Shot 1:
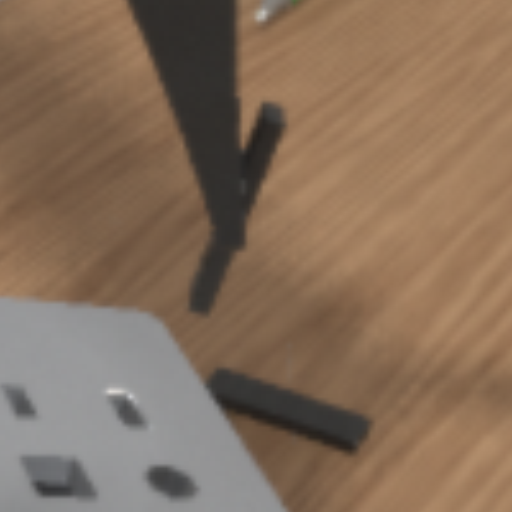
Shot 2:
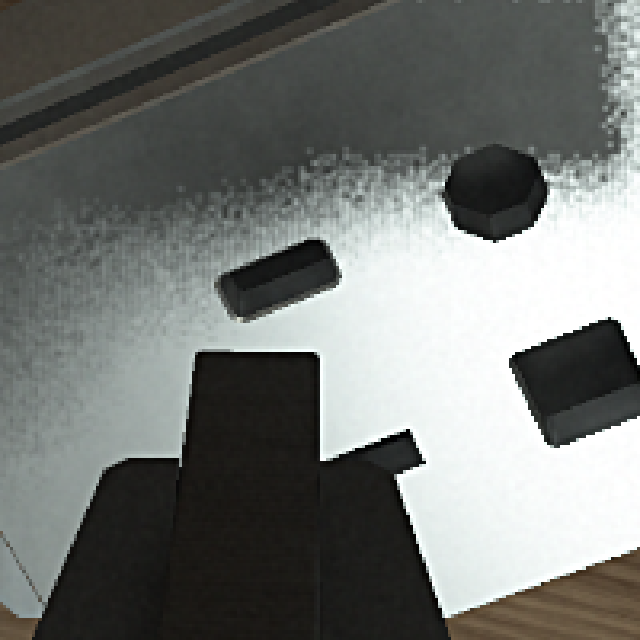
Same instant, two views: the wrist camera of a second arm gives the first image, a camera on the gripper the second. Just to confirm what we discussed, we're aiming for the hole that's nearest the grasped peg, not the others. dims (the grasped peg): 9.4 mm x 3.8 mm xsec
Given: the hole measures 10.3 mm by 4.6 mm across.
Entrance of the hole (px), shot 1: x=127, y=408
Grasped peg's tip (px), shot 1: x=198, y=302
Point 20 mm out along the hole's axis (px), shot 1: x=165, y=312
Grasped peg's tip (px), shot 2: x=257, y=371
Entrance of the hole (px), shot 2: x=278, y=280
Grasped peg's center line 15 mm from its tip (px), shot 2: x=249, y=489
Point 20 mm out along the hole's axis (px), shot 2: x=272, y=402
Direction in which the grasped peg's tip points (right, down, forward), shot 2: [0.02, -0.30, 0.95]
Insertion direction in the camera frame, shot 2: [0.02, -0.30, 0.95]
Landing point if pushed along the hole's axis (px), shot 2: x=266, y=232
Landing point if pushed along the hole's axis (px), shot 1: x=153, y=414
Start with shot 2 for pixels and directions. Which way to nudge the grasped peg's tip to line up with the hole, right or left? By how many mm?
Right, 1 mm
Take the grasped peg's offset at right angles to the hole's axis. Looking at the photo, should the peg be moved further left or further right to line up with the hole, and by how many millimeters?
Further right, 1 mm
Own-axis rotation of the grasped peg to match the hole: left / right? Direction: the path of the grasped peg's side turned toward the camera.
Left
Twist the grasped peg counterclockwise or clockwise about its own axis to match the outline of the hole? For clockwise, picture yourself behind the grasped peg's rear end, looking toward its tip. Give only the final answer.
Counterclockwise
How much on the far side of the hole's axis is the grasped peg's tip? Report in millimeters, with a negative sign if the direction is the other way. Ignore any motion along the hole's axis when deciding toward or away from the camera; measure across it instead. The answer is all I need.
-5
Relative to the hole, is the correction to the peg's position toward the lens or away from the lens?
Away from the lens
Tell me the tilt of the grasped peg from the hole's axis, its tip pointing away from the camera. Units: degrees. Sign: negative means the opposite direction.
0
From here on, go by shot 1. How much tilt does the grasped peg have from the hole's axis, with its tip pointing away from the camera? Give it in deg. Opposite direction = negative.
0
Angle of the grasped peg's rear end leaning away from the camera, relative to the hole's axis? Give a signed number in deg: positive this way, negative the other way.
0
